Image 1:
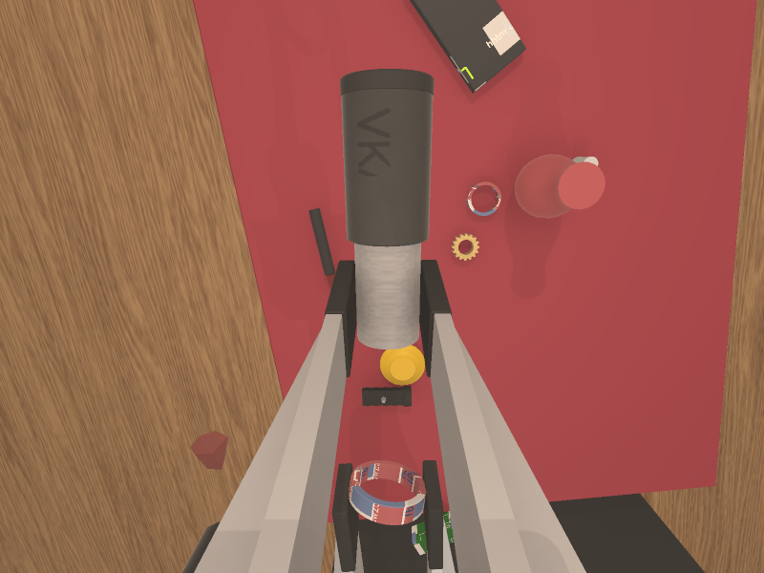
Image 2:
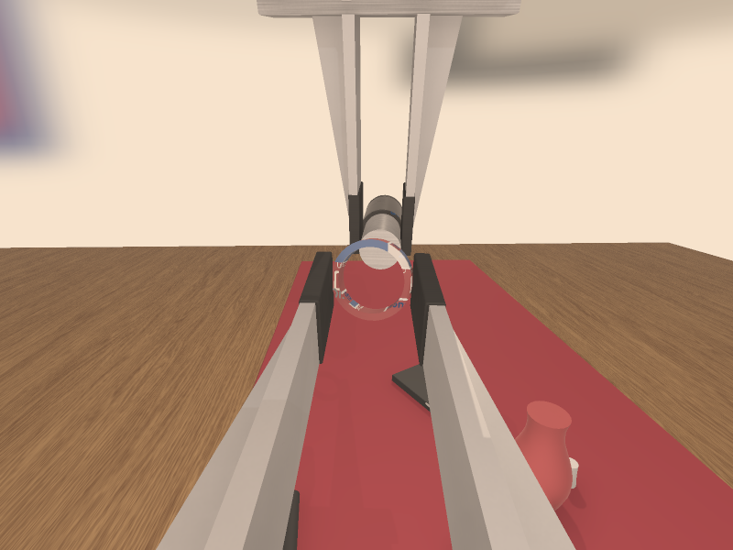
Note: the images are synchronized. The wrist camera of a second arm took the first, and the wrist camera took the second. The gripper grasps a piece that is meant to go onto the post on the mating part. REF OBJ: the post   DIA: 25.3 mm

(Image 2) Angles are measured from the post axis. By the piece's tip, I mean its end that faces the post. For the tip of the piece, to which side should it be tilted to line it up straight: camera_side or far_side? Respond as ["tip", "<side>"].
["tip", "camera_side"]

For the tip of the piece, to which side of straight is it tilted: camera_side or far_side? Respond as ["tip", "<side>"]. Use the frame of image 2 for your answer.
["tip", "far_side"]

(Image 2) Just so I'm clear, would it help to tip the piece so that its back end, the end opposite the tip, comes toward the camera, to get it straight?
No

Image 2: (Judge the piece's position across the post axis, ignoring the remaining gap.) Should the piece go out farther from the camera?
Yes

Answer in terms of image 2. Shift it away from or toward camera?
Away

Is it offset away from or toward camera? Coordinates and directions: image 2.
Toward

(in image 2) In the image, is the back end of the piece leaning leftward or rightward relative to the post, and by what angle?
Leftward, 10°

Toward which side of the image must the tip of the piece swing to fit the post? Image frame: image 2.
Left
